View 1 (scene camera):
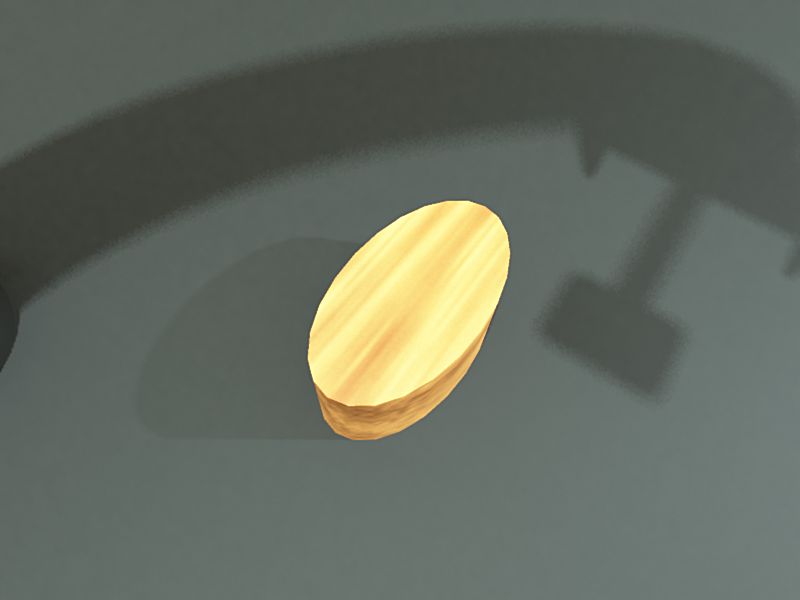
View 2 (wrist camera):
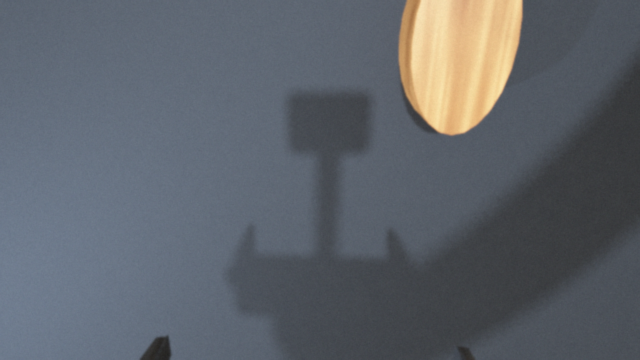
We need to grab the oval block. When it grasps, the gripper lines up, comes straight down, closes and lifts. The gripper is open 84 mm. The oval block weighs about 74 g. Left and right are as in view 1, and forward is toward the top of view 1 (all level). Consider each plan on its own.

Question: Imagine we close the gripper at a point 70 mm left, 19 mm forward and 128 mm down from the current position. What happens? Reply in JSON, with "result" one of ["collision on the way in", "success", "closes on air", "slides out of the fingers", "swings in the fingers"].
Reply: {"result": "closes on air"}

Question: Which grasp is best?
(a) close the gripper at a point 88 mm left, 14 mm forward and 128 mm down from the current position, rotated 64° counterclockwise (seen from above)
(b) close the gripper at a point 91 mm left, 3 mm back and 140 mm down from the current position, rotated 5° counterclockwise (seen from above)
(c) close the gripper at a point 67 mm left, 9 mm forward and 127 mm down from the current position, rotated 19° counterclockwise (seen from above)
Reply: (b)

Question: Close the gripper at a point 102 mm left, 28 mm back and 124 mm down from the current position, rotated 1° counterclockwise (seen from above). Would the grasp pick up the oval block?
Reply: Yes.

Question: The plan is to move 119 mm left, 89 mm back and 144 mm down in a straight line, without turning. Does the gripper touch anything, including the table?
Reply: Yes.

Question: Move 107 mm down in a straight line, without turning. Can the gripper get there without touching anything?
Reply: Yes.

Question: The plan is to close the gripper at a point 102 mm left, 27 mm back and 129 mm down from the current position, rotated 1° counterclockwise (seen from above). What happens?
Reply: It's held firmly, and lifts cleanly.
